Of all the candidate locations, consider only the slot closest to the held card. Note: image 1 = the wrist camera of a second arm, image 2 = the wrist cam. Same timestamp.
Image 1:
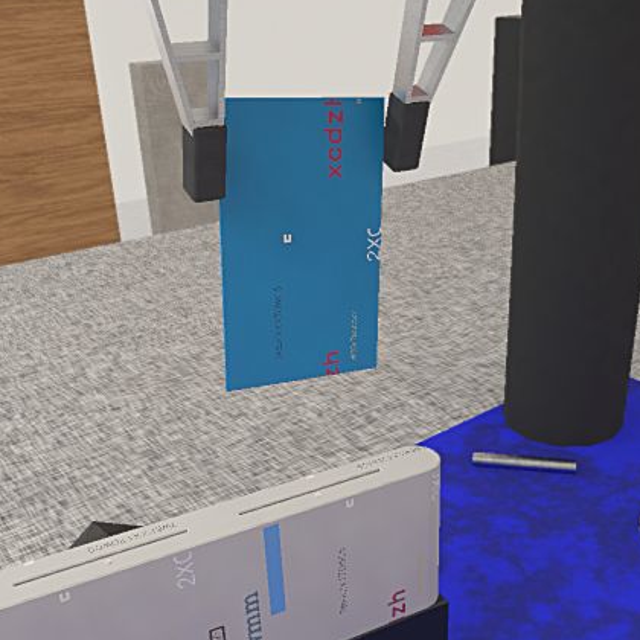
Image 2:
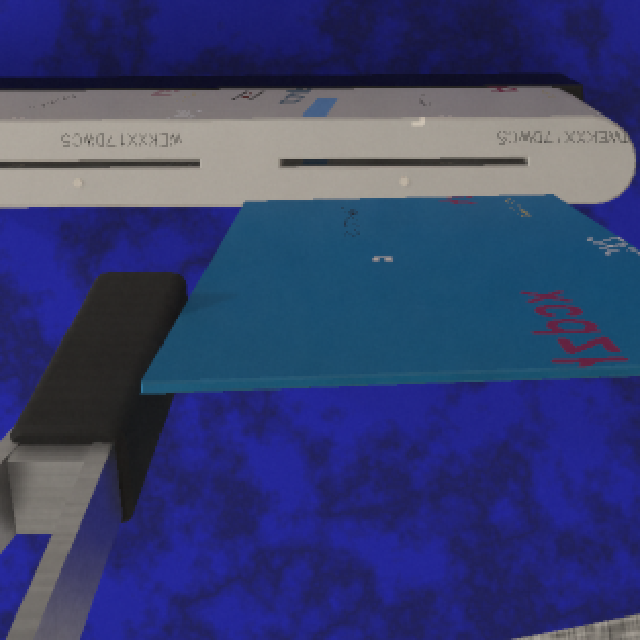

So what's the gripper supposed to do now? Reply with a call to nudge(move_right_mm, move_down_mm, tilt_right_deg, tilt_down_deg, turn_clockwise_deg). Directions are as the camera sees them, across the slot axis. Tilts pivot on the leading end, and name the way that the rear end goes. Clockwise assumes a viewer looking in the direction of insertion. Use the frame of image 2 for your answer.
nudge(0.1, 1.2, -5, 4, 0)
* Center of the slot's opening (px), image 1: [312, 490]
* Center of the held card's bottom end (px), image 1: [304, 379]
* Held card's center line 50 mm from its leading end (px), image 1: [304, 223]
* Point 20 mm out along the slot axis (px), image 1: [309, 439]
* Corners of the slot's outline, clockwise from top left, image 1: [241, 511], [377, 468], [379, 470], [243, 513]
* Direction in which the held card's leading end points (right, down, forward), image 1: [-0.03, 0.92, 0.39]
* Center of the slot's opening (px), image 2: [403, 162]
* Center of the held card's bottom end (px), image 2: [401, 200]
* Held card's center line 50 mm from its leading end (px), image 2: [432, 269]
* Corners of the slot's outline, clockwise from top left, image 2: [285, 160], [522, 158], [523, 165], [285, 166]
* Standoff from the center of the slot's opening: 0.0420 m
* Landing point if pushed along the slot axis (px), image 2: [403, 157]
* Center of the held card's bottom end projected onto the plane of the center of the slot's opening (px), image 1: [310, 488]
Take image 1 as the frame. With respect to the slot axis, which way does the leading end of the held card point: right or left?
Left
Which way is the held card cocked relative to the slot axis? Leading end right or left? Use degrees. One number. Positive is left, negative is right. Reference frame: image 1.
3
